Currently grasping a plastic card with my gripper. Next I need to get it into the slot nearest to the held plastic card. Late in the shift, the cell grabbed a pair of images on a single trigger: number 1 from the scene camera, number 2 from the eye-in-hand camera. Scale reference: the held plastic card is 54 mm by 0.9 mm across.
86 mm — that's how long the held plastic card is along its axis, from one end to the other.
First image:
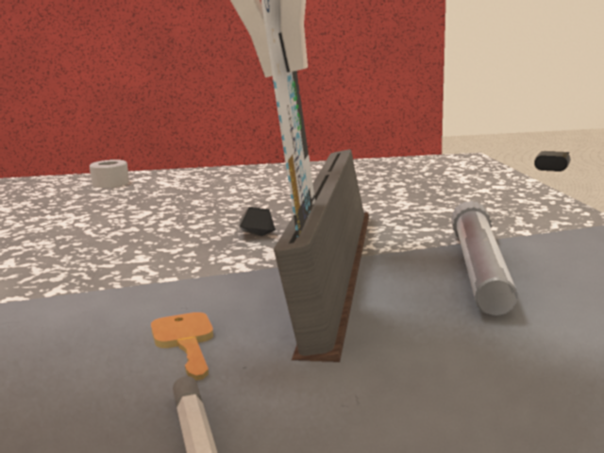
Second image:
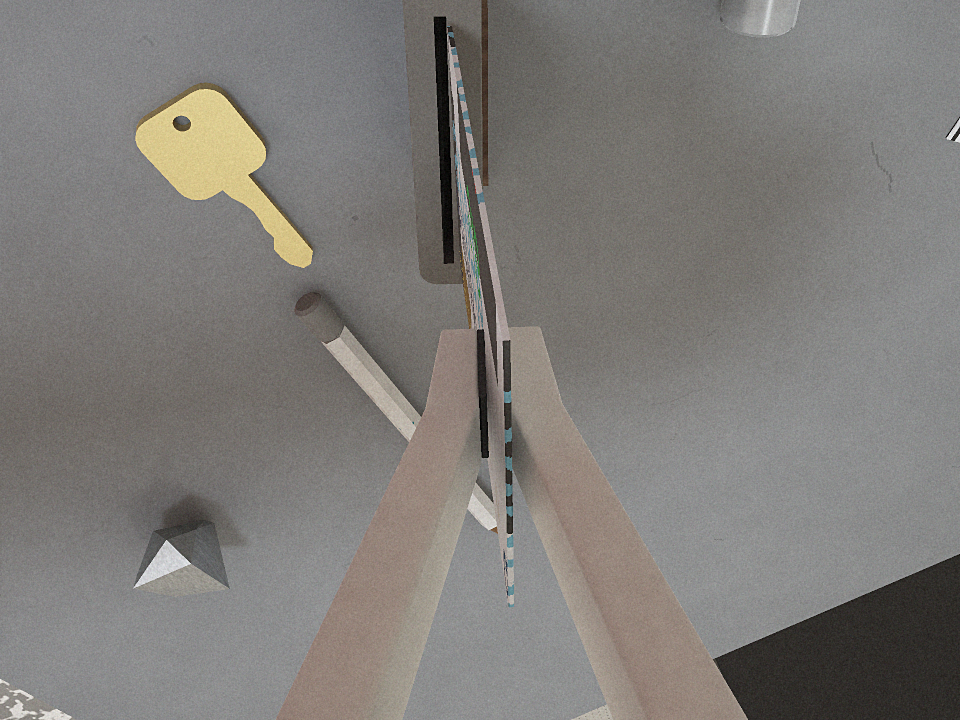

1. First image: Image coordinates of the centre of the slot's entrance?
(302, 222)

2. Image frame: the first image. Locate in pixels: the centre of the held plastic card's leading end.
(306, 217)

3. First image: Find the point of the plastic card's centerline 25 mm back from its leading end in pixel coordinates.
(298, 157)

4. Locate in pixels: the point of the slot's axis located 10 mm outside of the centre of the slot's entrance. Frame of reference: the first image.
(297, 199)

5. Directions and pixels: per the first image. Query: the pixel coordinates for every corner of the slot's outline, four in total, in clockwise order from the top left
(309, 205), (314, 204), (294, 242), (288, 243)

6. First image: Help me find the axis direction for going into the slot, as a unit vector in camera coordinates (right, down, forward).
[0.22, 0.94, 0.26]

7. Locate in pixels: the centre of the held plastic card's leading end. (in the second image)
(456, 157)

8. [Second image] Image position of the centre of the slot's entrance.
(444, 151)

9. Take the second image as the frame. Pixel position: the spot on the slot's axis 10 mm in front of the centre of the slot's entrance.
(444, 179)

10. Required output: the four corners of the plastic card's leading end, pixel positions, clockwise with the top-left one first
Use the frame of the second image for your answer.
(447, 33), (452, 32), (464, 260), (460, 261)

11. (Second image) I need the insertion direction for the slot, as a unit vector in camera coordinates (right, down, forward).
[-0.02, -0.67, 0.74]

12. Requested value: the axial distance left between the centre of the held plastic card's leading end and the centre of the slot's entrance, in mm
2

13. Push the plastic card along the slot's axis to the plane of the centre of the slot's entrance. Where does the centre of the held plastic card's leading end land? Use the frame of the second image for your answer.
(456, 152)

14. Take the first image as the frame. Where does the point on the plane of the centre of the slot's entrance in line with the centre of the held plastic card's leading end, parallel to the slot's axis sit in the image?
(307, 221)

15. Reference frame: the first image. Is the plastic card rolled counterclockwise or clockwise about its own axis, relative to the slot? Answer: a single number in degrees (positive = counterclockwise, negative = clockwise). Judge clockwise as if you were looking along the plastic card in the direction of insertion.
1

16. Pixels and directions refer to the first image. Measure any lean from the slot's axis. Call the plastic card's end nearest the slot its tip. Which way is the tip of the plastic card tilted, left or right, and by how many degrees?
Left, 5 degrees

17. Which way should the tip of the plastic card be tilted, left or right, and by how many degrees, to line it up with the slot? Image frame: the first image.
Right, 5 degrees

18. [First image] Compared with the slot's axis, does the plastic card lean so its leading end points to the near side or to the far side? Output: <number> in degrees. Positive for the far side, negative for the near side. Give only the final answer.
1

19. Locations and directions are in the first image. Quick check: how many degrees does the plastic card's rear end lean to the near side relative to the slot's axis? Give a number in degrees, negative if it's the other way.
1

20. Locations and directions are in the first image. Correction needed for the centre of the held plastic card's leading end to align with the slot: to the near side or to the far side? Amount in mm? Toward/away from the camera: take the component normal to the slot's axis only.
1 mm to the far side

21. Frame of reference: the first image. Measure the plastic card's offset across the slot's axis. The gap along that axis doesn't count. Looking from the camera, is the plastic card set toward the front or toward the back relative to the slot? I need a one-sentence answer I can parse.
It is set toward the front.
